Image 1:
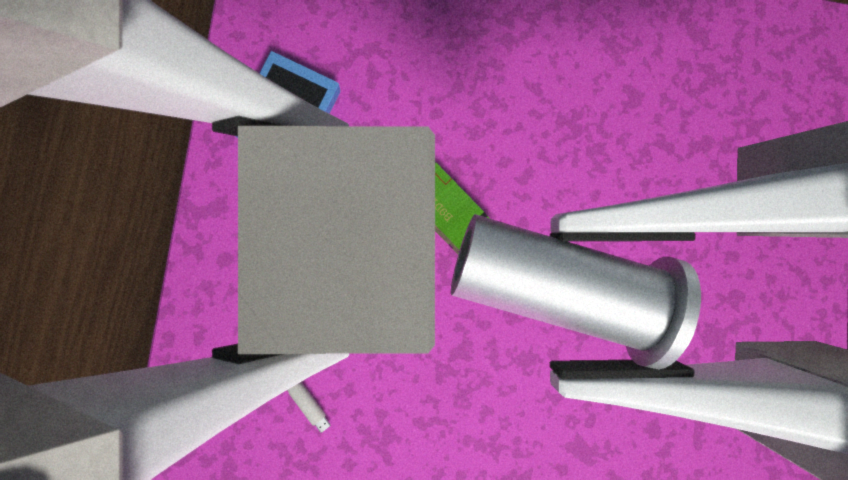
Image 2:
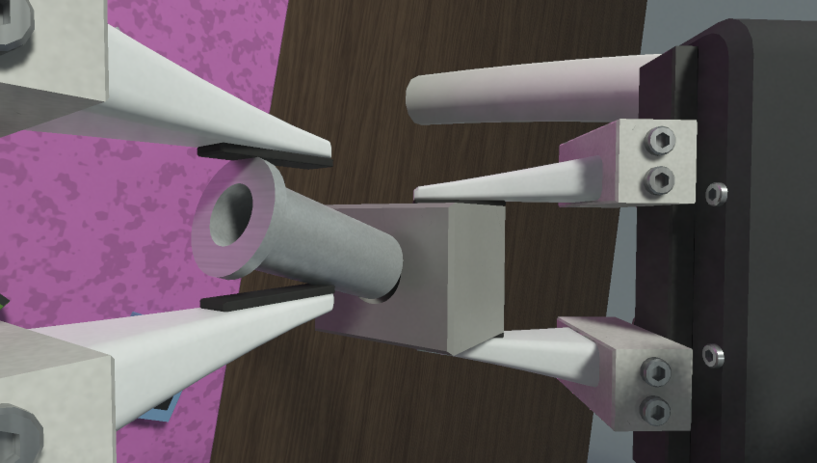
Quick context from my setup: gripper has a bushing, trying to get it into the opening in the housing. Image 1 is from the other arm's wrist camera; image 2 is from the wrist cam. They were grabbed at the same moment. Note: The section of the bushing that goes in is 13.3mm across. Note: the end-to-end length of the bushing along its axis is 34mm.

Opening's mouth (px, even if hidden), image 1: [430, 245]
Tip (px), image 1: [462, 254]
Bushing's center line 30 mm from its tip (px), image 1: [643, 307]
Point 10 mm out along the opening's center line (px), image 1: [491, 245]
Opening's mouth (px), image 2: [372, 269]
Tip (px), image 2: [374, 265]
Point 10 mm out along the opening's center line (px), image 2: [340, 273]
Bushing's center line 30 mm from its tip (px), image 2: [251, 221]
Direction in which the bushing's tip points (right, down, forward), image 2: [0.55, 0.27, 0.79]
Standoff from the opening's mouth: 4.9 mm
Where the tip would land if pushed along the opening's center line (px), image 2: [389, 263]
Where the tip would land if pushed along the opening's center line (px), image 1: [431, 254]
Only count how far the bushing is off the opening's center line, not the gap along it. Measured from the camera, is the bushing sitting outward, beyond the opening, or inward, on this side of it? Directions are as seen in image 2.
Inward
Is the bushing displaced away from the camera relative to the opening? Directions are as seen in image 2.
No
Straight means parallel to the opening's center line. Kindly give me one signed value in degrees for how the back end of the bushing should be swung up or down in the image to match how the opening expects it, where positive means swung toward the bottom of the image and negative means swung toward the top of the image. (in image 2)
+16°
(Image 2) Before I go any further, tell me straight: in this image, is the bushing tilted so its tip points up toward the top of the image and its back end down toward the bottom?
No
